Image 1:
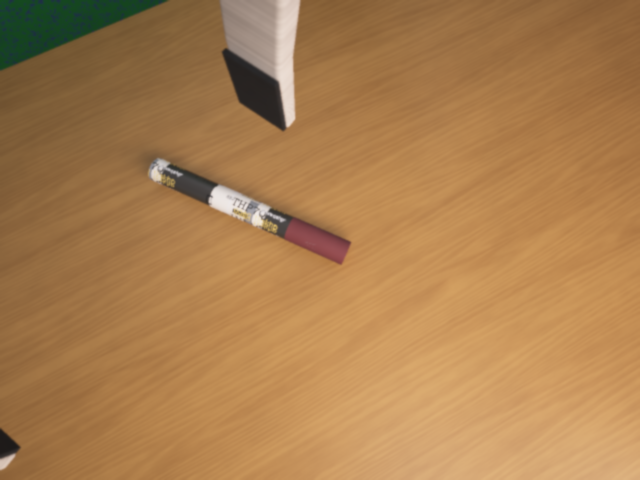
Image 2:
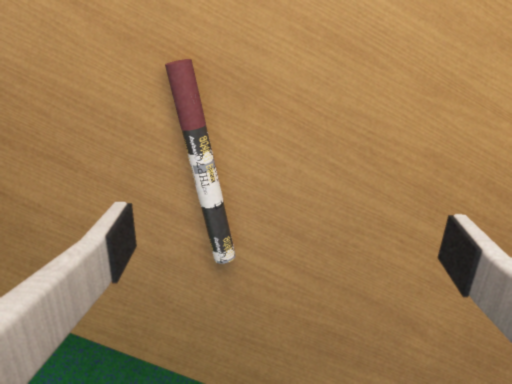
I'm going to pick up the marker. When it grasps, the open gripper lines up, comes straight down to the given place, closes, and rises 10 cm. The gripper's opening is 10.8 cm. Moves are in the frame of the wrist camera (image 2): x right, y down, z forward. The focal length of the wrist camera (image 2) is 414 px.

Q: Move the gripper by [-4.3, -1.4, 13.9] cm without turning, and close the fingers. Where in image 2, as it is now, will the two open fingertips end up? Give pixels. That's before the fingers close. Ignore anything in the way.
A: [130, 188] and [287, 194]

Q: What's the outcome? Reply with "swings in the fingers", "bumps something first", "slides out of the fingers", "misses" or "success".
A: success
